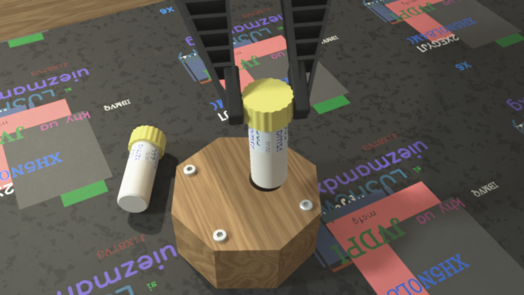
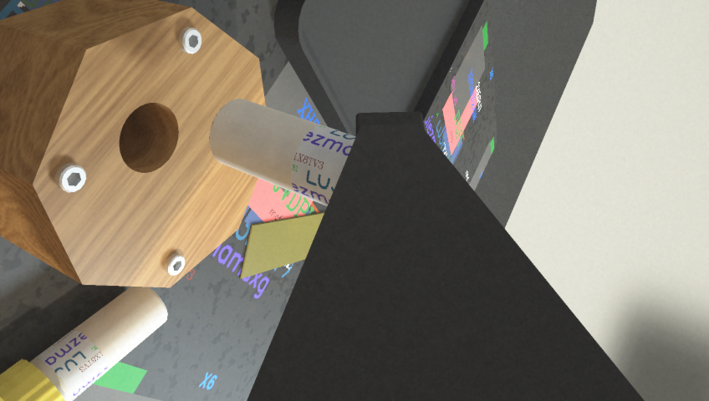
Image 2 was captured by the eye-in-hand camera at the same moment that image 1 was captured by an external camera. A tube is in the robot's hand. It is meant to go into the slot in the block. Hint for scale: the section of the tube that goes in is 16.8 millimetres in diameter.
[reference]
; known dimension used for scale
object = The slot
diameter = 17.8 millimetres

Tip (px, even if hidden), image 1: (269, 175)
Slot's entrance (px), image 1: (266, 178)
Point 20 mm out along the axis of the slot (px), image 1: (267, 151)
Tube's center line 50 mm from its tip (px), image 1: (267, 95)
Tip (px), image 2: (230, 130)
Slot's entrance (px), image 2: (150, 138)
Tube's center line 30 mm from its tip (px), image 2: (332, 168)
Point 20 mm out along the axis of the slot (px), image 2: (210, 160)
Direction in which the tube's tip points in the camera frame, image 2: [-0.86, -0.33, 0.39]
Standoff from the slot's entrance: 16 mm
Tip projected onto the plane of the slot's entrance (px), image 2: (185, 115)
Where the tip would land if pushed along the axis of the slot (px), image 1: (268, 196)
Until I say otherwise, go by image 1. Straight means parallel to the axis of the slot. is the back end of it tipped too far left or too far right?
left
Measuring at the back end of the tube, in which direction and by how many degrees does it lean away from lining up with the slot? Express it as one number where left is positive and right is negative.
+2.5°
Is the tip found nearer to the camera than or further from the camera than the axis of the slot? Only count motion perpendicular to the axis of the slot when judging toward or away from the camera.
Nearer
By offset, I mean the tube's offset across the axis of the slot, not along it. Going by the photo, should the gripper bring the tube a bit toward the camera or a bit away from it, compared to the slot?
A bit away from the camera, 12 mm.
